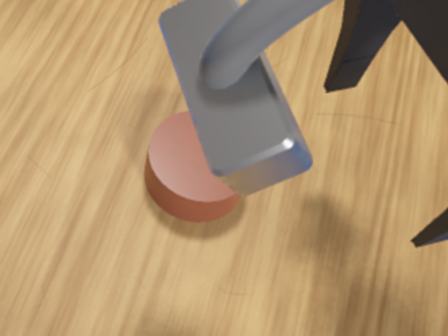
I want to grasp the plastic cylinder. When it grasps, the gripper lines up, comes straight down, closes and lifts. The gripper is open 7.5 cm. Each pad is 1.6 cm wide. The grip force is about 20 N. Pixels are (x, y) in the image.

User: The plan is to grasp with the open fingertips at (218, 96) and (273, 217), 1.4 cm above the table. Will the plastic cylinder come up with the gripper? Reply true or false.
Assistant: false
